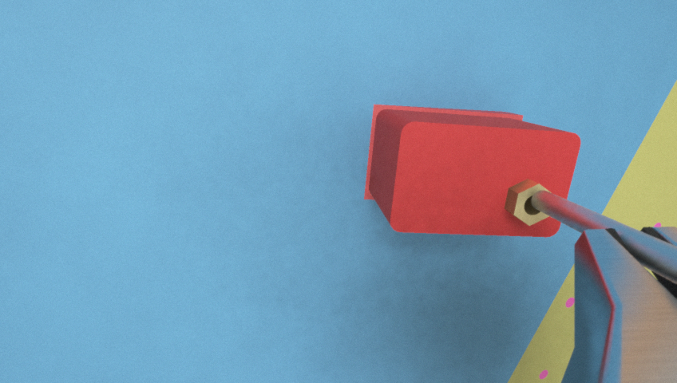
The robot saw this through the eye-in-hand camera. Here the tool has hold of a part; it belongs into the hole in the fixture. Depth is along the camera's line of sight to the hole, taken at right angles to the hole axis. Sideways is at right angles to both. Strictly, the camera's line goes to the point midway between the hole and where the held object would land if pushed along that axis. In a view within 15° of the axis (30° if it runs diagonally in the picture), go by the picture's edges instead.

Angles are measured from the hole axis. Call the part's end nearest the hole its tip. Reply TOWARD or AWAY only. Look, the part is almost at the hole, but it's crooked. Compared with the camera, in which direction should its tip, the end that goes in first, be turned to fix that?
TOWARD
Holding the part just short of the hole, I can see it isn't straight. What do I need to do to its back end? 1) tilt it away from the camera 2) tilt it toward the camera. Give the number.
1
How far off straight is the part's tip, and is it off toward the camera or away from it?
6°, away from the camera
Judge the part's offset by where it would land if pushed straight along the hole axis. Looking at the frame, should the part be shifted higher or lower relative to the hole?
Lower
